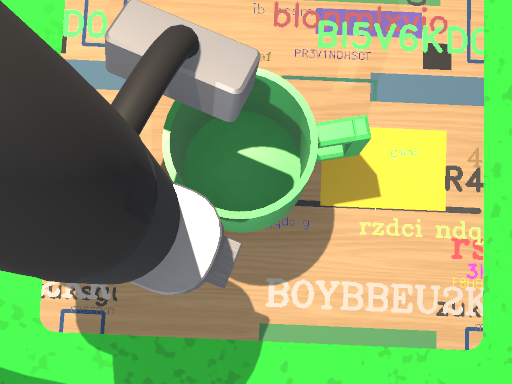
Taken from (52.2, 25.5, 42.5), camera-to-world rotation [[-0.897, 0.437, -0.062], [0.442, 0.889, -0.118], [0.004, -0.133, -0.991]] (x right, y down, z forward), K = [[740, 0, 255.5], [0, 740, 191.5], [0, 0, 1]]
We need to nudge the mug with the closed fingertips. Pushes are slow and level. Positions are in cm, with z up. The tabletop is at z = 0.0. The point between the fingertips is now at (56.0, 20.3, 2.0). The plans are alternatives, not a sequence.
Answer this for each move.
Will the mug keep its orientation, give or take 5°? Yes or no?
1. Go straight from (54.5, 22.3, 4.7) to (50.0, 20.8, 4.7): No
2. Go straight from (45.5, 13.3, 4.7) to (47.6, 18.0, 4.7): No
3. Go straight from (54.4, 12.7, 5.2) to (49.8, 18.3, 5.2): Yes
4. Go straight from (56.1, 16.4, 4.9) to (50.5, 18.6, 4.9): Yes
